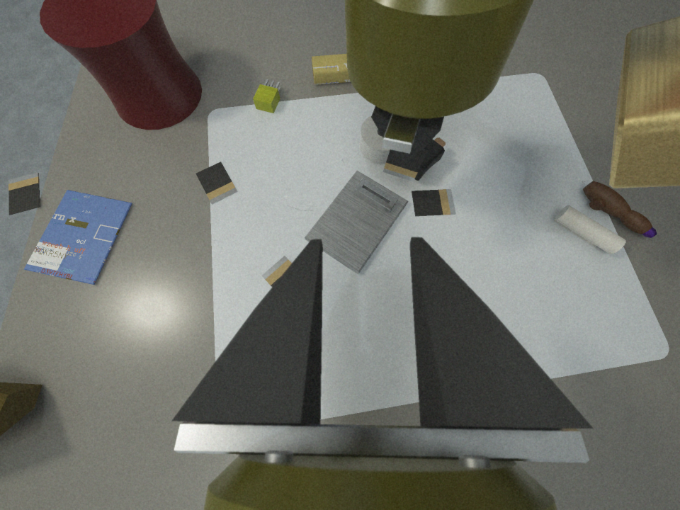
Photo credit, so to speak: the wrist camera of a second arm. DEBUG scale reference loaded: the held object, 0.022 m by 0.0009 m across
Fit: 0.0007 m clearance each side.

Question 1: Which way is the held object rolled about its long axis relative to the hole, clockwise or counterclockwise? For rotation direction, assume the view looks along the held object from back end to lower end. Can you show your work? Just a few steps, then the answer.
Across its lower end, its midline runs from (383,171) to (413,181)
Matched to the hole, that would run from (384,168) to (411,184)
So it's rolled about 16° counterclockwise
Answer: counterclockwise
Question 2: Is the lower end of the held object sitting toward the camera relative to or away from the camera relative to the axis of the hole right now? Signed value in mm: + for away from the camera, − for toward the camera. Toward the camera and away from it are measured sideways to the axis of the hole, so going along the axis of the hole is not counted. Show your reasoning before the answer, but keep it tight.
Lower end at (398,176), hole at (376,193)
Gap along the axis ≈ 20.2 mm
Pushed straight in, it lands at (392,191)
Its miss has a component of 7.2 px away from the camera
Scale that way ≈ 1.17 px/mm
Offset = 7.2 / 1.17 = 6.2 mm
Answer: +6.2
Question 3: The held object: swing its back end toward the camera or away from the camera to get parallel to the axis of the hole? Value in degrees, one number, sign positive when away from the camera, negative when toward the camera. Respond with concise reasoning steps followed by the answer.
Lower end at (398,176)
10 mm back along its center line: (401,167)
If it were straight, that would be at (400,168)
The difference has a component of 1.1 px away from the camera
At about 1.29 px/mm, that's 1.1 / 1.29 = 0.9 mm
Its back end leans asin(0.9 / 10) = 5° that way, so its lower end points toward the camera
Answer: -5
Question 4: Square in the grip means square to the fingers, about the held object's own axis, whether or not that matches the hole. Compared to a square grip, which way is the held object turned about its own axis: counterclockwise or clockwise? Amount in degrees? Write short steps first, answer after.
Across its lower end, its midline runs from (383,171) to (413,181)
Square in the fingers, that would run from (383,171) to (413,181)
So it's rolled about 0°
Answer: 0°
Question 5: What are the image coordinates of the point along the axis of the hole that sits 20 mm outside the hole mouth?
(379,179)
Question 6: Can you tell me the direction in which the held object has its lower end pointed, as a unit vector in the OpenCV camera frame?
[-0.07, 0.37, 0.93]
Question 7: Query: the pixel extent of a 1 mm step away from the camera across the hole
1.2
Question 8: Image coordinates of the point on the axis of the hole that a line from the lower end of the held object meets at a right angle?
(379,179)
